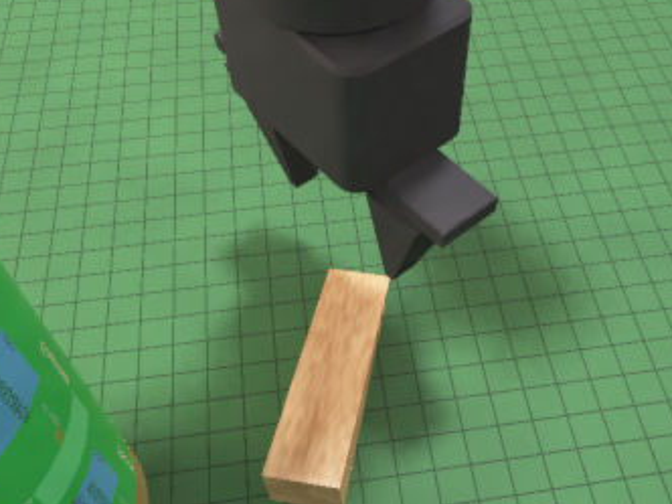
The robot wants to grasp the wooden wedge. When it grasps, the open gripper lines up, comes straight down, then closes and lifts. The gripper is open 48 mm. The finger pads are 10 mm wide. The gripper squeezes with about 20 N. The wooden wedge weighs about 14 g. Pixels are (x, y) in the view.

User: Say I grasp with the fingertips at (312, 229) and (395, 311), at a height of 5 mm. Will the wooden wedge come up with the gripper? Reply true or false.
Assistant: false
